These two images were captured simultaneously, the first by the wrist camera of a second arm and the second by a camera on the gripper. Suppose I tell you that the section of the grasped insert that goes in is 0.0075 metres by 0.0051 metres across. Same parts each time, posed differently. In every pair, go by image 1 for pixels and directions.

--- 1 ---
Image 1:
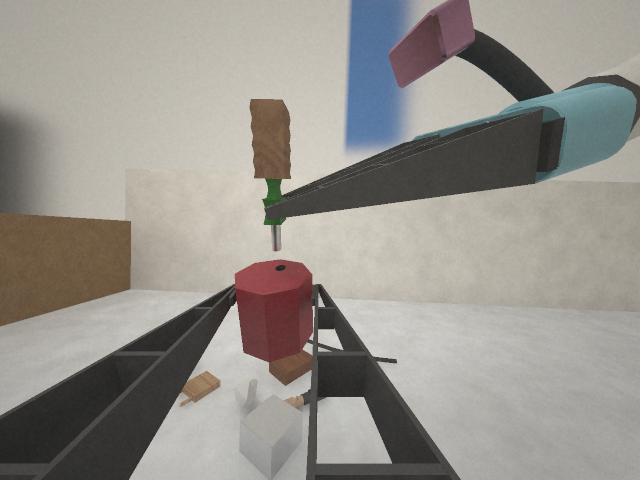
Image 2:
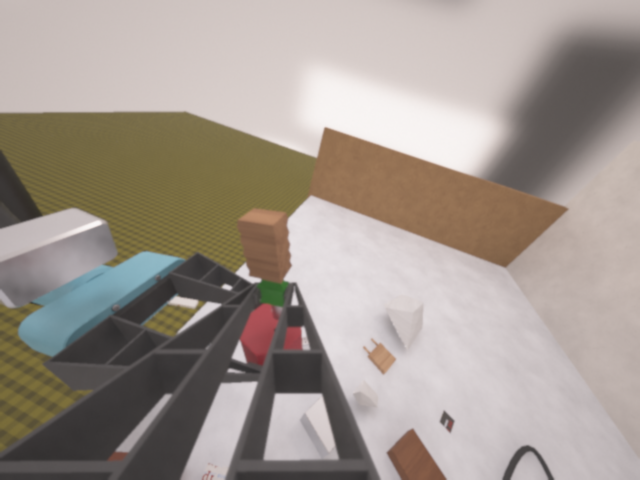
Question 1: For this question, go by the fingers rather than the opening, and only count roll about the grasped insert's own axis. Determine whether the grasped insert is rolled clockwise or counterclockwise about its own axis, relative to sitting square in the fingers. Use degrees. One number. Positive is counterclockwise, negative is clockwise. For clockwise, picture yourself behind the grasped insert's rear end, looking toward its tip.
-16.2

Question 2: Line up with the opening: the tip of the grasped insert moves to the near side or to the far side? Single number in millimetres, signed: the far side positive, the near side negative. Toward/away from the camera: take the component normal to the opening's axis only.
0.5

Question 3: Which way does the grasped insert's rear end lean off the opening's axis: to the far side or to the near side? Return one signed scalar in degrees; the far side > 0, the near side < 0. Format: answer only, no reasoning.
-0.3

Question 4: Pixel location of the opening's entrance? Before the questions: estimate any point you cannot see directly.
(280, 267)

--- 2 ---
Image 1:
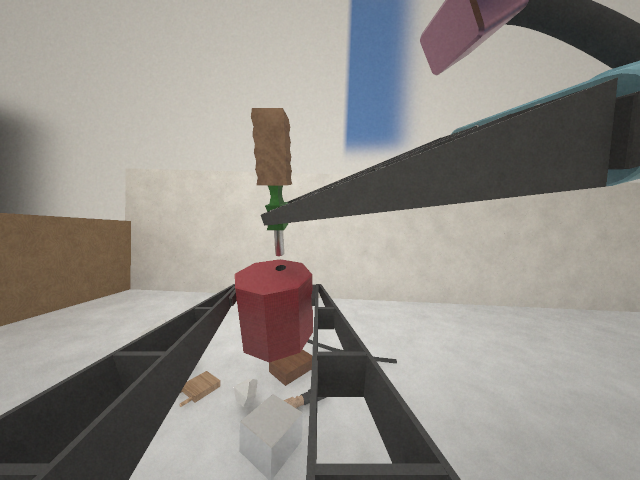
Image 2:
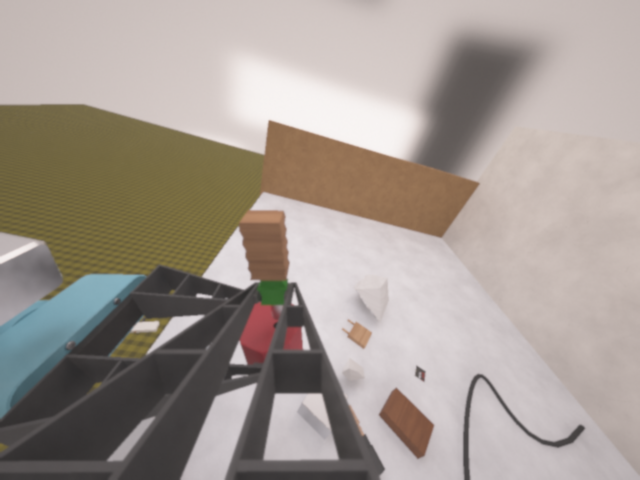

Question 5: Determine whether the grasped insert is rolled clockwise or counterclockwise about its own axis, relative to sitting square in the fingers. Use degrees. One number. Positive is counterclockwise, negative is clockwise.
0.0

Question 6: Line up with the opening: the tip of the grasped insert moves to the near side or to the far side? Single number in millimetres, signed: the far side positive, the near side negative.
0.0

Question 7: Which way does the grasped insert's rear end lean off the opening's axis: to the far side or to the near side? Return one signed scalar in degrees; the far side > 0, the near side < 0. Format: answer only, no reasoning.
0.0

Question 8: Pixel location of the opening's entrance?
(280, 267)

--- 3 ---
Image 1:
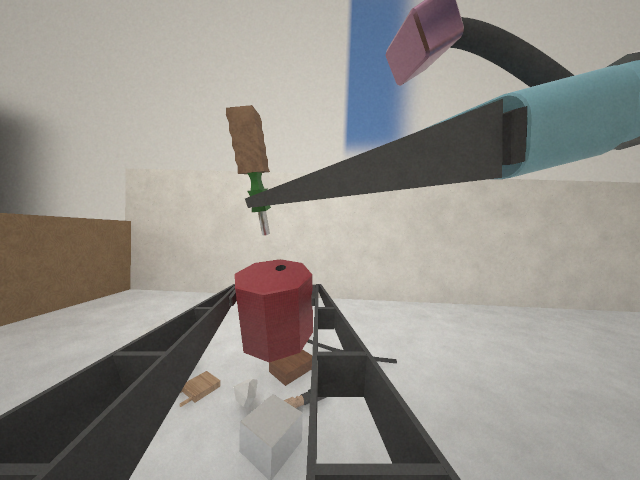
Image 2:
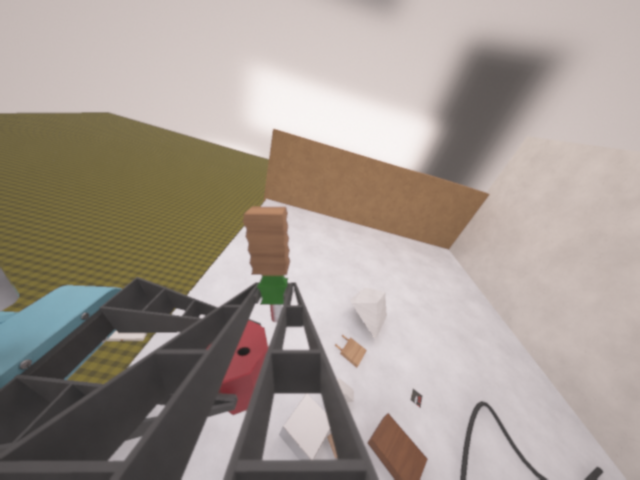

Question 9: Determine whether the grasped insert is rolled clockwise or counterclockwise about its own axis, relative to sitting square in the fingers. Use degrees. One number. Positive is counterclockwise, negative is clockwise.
0.0

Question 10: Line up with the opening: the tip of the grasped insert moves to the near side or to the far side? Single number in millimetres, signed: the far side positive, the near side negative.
-21.9

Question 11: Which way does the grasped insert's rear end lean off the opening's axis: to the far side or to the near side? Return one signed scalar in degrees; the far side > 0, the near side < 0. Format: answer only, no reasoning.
1.3

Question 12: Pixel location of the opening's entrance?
(280, 267)
